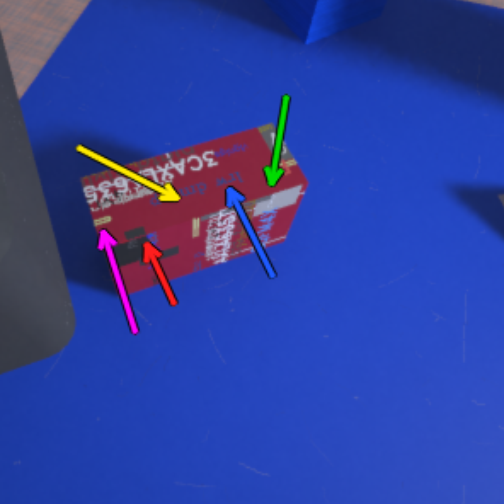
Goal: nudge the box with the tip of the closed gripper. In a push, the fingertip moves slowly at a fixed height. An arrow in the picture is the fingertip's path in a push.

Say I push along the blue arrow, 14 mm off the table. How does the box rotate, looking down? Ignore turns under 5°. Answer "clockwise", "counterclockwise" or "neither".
counterclockwise
